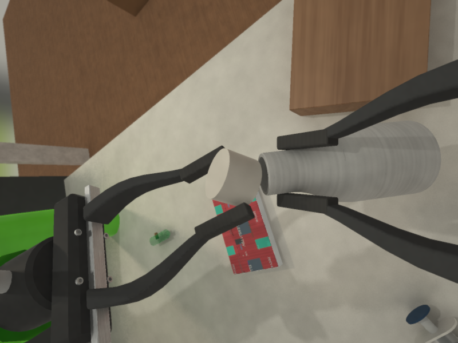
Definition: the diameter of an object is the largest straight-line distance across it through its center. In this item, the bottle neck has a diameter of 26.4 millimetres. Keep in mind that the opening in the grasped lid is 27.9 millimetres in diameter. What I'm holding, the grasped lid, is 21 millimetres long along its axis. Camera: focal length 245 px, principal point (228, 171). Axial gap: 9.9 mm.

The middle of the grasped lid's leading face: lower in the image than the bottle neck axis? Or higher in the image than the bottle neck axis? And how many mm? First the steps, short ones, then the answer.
Leading end at (247, 183), bottle neck at (263, 174)
Gap along the axis ≈ 9.9 mm
Pushed straight on, it lands at (263, 181)
Its miss has a component of 7.0 px down in the image
Scale that way ≈ 1.62 px/mm
Offset = 7.0 / 1.62 = 4.3 mm
Final answer: lower, 4.3 mm

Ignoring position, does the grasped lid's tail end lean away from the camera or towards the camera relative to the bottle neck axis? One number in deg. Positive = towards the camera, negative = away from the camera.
20

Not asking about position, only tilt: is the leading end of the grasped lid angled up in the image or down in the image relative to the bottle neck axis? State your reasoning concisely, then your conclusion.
Leading end at (247, 183)
20 mm back along its center line: (218, 173)
If it were straight, that would be at (215, 187)
The difference has a component of 12.6 px up in the image
At about 1.67 px/mm, that's 12.6 / 1.67 = 7.5 mm
Its tail end leans asin(7.5 / 20) = 22° that way, so its leading end points down in the image
Final answer: down

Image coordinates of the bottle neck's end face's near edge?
(268, 173)

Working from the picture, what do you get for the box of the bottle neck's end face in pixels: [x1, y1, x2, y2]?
[257, 154, 269, 194]

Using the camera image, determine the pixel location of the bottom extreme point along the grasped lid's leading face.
(242, 207)

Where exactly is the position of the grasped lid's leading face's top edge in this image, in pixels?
(252, 159)

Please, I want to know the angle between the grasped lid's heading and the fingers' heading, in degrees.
59°

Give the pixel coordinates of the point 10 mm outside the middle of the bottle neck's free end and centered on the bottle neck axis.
(247, 176)

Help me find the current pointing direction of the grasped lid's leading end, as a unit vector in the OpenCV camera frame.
[0.87, 0.29, 0.40]

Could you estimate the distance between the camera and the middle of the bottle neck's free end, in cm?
15.2 cm
